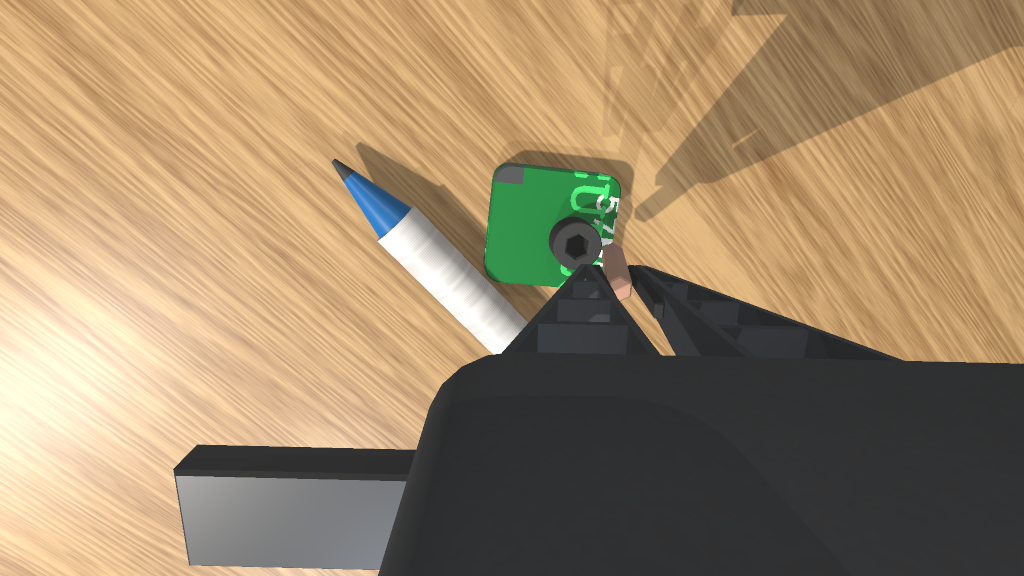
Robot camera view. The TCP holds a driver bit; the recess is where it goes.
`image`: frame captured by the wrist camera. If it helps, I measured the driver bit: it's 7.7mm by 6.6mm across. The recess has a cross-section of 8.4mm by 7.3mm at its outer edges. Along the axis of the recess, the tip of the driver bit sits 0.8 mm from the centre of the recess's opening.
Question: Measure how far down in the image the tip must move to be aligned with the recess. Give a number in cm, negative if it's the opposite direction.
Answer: -0.2
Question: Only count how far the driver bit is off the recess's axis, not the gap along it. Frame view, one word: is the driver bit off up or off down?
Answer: down
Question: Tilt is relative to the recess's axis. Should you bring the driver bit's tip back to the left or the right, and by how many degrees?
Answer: The left, 13°
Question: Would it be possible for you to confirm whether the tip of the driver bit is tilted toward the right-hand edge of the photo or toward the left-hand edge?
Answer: It is tilted toward the right-hand edge.
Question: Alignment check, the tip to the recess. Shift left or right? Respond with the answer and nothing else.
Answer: left
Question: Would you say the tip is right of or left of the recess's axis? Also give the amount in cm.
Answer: right, 1.2 cm
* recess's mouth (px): (578, 246)
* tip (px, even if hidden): (612, 252)
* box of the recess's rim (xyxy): [566, 235, 589, 257]
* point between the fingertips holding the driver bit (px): (613, 271)
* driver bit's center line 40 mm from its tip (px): (618, 286)
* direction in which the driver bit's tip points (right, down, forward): [0.12, -0.29, 0.95]
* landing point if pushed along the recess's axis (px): (611, 252)
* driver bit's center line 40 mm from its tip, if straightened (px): (651, 287)
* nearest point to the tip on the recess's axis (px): (578, 247)
